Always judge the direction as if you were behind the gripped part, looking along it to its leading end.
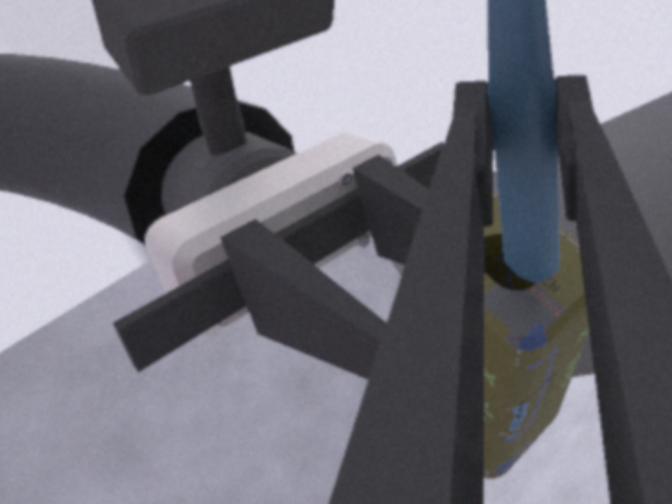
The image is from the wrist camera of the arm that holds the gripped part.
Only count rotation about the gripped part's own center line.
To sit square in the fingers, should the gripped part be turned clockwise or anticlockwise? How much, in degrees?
29° anticlockwise

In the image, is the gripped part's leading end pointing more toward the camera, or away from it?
away
